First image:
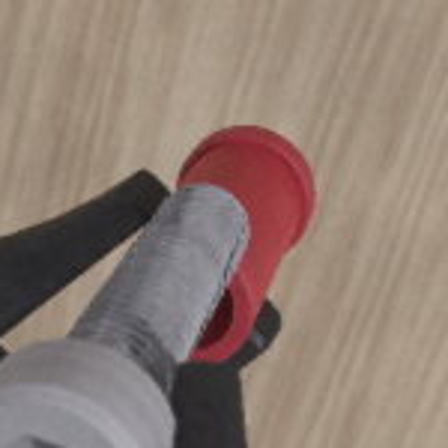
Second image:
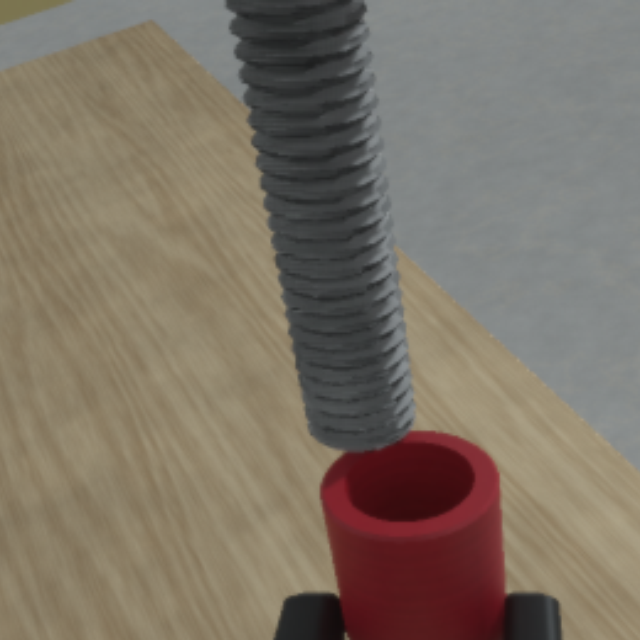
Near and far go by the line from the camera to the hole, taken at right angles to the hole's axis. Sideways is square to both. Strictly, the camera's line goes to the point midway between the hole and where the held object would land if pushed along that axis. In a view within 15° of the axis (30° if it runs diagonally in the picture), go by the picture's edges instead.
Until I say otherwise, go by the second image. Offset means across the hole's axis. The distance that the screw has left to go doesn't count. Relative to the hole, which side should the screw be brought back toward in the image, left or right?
Right
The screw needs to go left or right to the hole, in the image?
Right
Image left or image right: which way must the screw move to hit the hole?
Image right
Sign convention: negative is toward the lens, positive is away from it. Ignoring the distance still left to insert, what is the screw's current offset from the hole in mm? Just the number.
10.8
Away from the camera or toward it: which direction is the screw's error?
Away from the camera.
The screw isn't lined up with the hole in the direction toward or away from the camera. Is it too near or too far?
Too far
